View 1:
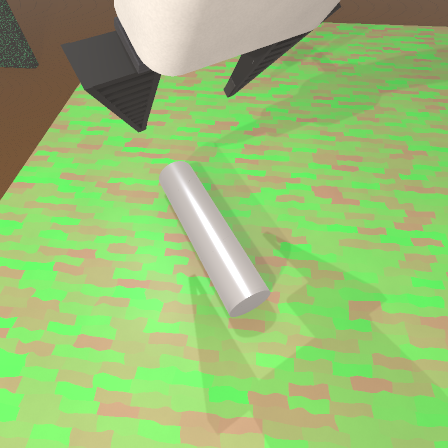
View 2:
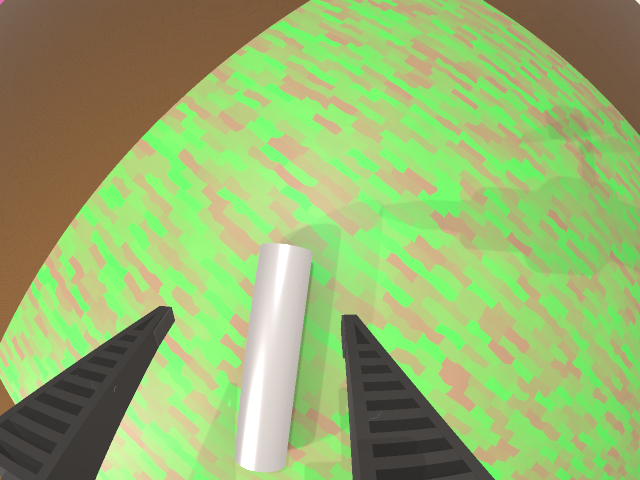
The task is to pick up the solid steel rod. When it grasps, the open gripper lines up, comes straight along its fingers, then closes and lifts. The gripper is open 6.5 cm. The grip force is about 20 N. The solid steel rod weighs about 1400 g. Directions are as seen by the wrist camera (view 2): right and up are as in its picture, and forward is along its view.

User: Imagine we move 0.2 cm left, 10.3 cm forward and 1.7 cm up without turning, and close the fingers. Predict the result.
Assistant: It slips out of the fingers as they lift.

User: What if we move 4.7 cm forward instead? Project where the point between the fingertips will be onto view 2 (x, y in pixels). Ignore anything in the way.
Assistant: [271, 297]

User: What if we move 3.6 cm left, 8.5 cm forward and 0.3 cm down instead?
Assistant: [225, 290]
